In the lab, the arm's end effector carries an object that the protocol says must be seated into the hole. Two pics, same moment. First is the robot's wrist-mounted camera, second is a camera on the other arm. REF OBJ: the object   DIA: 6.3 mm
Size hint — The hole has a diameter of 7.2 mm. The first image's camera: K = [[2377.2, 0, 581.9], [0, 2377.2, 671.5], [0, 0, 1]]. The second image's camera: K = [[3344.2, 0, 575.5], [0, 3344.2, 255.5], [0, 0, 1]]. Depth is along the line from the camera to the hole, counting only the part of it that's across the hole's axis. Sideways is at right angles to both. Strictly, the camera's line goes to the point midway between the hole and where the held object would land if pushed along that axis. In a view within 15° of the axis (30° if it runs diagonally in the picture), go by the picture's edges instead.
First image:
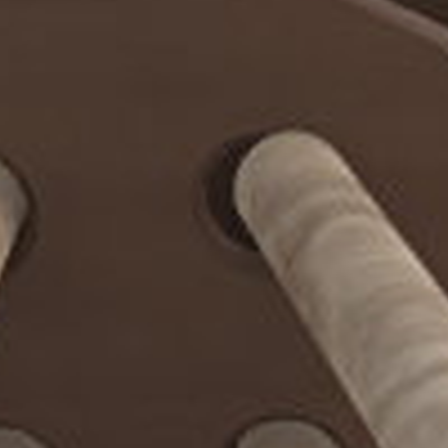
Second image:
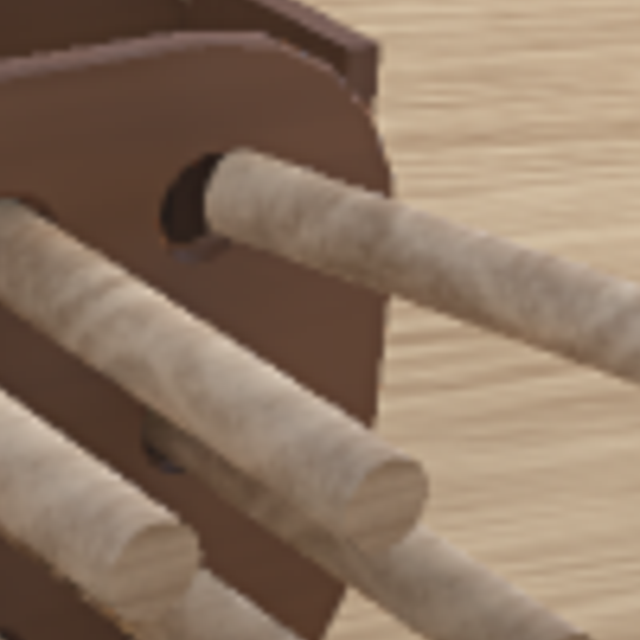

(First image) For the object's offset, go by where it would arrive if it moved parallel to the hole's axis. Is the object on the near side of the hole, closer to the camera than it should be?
Yes

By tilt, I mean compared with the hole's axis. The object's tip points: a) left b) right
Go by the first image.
a

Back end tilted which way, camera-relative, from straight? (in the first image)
Toward the camera.
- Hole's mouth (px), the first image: (267, 207)
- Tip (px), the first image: (291, 188)
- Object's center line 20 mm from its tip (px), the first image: (374, 311)
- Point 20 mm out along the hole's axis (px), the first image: (243, 350)
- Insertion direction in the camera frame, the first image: [-0.06, -0.52, 0.85]
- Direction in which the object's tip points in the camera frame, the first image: [-0.30, -0.47, 0.83]
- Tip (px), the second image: (233, 191)
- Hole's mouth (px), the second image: (207, 208)
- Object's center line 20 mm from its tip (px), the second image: (459, 271)
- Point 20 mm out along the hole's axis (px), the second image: (380, 314)
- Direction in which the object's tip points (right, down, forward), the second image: [-0.83, -0.28, 0.49]
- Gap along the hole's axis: 0.0009 m
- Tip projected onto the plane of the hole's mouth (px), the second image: (225, 187)
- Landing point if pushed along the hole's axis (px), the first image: (292, 182)

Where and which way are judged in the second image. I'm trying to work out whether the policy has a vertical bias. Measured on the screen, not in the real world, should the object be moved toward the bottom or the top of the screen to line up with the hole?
Bottom
